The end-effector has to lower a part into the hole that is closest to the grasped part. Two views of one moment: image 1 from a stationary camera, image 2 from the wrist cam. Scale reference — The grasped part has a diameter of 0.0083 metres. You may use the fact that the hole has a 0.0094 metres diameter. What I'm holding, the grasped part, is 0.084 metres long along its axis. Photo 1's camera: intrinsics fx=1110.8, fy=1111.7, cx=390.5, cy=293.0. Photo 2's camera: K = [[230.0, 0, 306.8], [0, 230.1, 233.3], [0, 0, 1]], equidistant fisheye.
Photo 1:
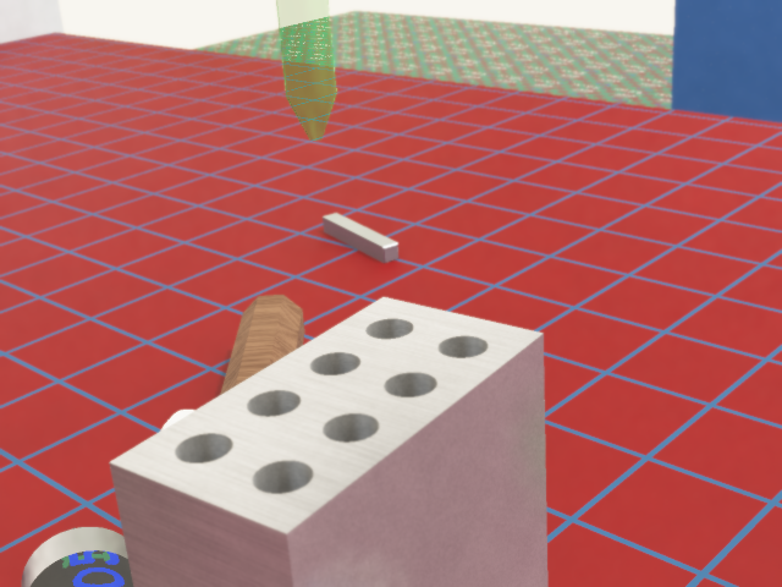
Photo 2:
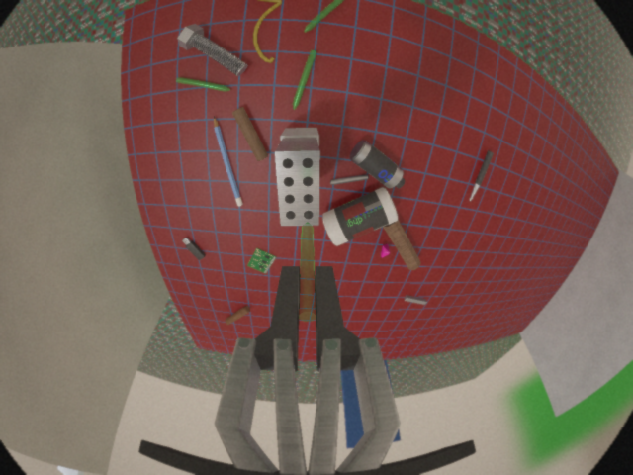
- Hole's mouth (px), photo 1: (335,363)
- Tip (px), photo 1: (315,139)
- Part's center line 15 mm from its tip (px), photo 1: (306,48)
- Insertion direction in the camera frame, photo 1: [0.07, 0.92, 0.39]
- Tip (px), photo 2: (307,223)
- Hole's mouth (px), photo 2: (308,198)
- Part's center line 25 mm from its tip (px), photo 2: (307,242)
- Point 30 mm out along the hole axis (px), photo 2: (308,215)
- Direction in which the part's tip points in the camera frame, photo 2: [0.00, -0.56, 0.83]
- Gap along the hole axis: 42.1 mm
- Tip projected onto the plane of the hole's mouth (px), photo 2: (307,198)
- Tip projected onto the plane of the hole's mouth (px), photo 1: (338,364)
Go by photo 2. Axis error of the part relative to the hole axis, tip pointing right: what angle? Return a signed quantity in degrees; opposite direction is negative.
0
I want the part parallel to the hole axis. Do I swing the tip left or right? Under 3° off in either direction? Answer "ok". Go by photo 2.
ok
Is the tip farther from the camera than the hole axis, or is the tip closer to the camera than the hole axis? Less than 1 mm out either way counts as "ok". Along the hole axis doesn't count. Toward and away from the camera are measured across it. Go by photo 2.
ok
